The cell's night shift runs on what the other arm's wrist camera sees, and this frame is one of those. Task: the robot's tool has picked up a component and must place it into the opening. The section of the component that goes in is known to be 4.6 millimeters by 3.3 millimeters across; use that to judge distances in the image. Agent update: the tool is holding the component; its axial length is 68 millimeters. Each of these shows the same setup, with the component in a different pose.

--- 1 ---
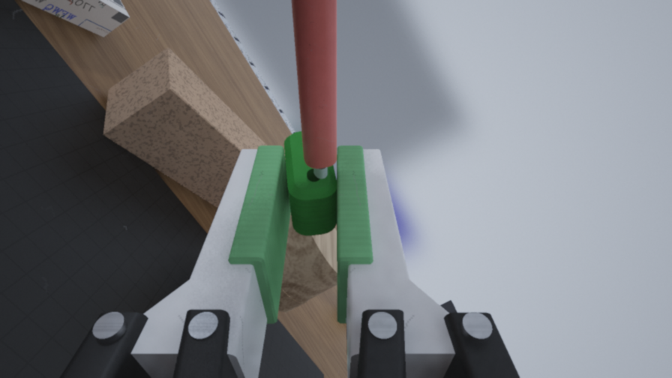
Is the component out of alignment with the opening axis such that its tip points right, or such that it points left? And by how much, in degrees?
0 degrees

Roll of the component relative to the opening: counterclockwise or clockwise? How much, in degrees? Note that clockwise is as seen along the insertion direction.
8 degrees counterclockwise

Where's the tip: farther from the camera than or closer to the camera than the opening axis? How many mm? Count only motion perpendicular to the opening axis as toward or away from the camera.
0.4 mm farther
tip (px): [320, 173]

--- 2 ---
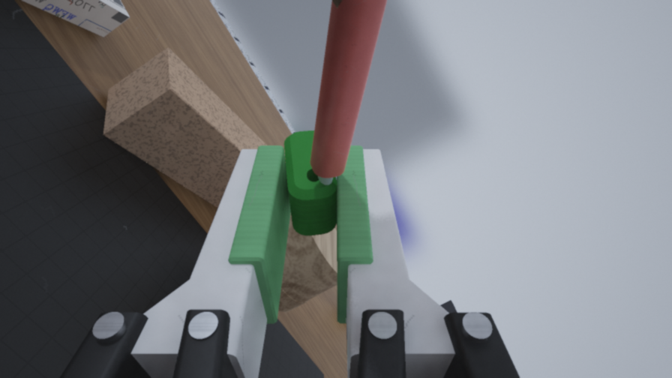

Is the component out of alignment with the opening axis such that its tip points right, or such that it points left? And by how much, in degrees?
7 degrees left

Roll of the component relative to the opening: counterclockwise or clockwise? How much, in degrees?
13 degrees counterclockwise

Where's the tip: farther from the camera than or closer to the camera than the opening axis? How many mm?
2.7 mm closer
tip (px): [324, 178]

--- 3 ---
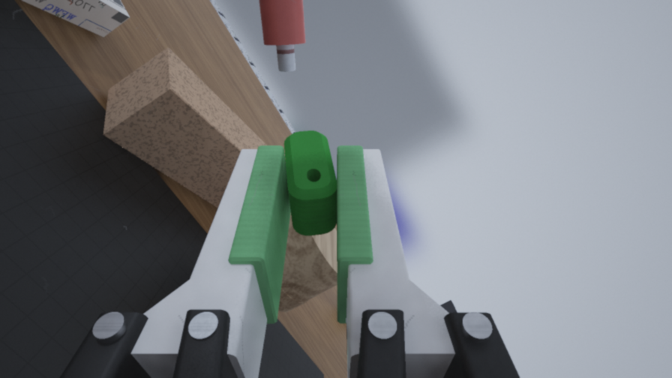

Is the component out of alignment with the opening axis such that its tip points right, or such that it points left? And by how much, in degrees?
0 degrees

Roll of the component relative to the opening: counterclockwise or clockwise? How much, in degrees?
0 degrees

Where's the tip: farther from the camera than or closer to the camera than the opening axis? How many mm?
0.3 mm closer
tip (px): [287, 70]

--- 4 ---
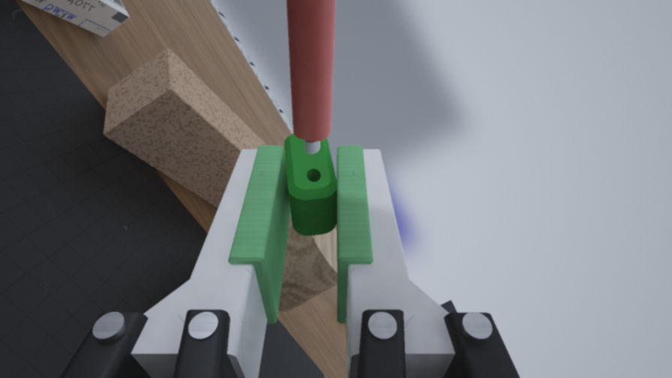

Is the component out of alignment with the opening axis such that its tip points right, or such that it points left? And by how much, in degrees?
2 degrees left

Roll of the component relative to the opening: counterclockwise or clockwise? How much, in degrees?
23 degrees clockwise

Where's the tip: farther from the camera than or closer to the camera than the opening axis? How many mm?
3.6 mm closer
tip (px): [312, 148]

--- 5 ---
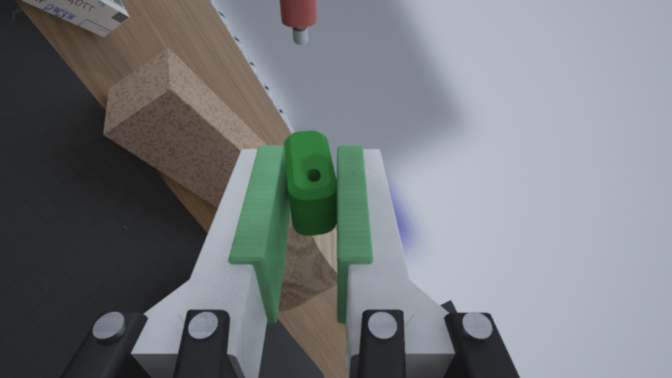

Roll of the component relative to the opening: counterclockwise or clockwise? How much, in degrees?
0 degrees

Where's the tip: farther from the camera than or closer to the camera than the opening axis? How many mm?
15.6 mm farther
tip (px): [300, 40]

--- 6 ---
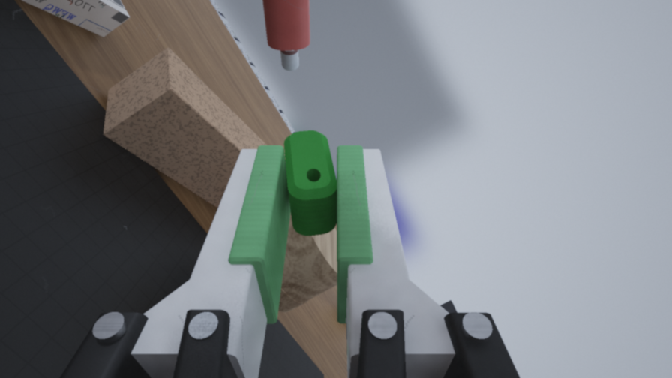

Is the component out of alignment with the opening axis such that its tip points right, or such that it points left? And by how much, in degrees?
1 degree left

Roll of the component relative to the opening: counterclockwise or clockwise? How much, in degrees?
0 degrees

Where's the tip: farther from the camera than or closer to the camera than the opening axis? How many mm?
0.2 mm closer
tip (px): [290, 64]
